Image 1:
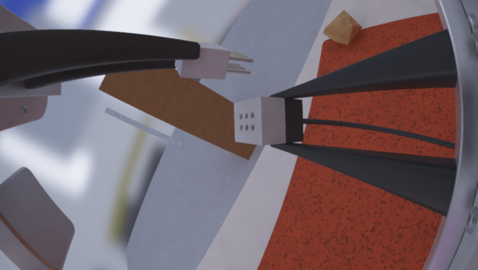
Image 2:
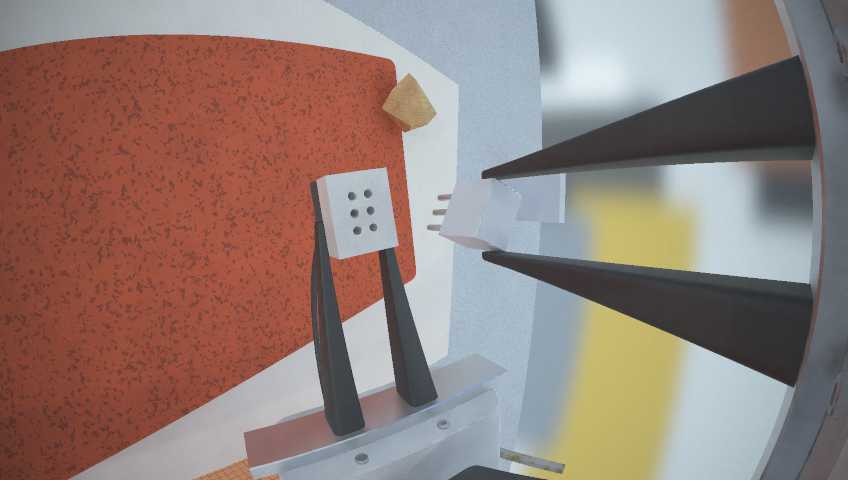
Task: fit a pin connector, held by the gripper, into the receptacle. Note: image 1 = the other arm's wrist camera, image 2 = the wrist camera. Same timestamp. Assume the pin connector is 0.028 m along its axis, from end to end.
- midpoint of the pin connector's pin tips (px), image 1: (245, 63)
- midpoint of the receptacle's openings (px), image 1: (246, 121)
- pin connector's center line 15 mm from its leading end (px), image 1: (211, 59)
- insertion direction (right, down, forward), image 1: [0.89, -0.05, 0.45]
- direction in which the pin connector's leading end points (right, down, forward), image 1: [0.89, -0.05, 0.45]
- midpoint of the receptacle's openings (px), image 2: (363, 212)
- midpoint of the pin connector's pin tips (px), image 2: (441, 215)
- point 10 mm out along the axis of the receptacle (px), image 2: (375, 211)
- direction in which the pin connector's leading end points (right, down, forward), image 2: [-0.49, -0.05, 0.87]
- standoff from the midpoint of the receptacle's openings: 2.5 mm
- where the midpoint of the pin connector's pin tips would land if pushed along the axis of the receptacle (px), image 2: (437, 215)
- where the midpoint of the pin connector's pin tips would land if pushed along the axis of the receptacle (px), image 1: (250, 64)
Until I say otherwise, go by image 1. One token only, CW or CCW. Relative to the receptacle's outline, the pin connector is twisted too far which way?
CW
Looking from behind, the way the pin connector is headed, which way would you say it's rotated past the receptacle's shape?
Clockwise.
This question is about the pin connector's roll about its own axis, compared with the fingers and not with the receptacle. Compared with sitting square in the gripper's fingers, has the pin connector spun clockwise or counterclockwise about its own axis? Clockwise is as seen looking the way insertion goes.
clockwise
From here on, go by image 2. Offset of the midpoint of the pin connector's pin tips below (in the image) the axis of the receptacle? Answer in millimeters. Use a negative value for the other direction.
1.8
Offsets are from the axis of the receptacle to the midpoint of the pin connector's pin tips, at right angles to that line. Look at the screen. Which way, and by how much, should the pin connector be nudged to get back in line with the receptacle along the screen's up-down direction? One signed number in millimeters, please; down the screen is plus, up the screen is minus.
-1.8 mm
